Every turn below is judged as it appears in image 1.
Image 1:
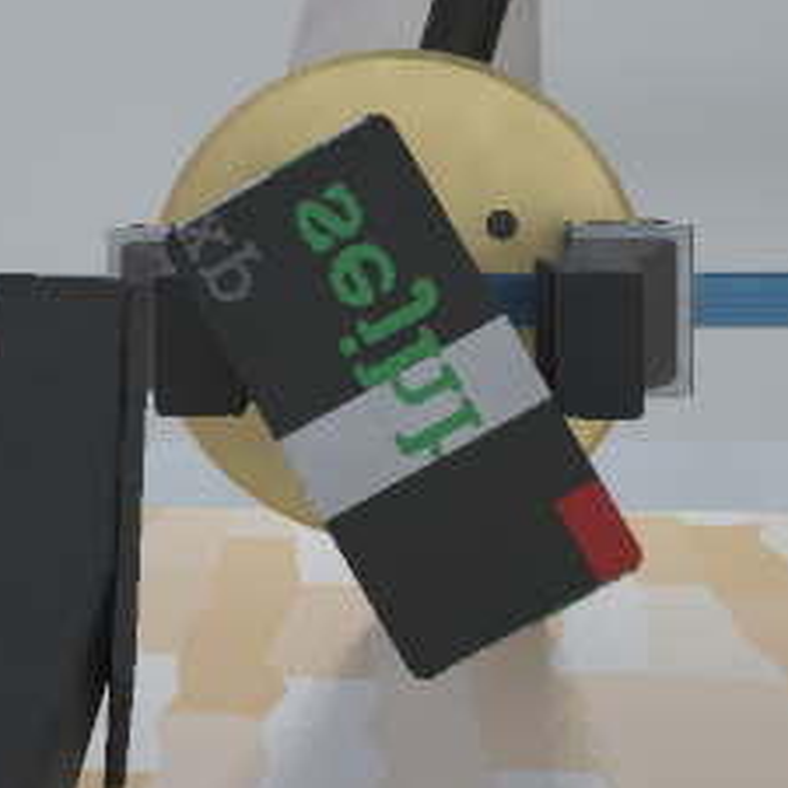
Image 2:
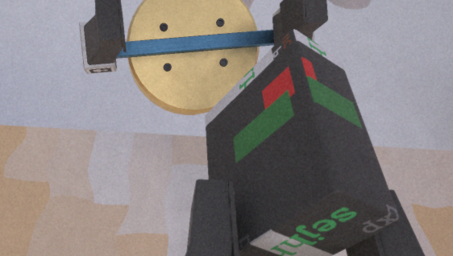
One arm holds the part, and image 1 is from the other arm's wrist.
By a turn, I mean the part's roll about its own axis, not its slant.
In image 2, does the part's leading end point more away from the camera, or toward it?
away
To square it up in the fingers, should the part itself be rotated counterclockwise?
no
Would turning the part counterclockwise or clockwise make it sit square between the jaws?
clockwise
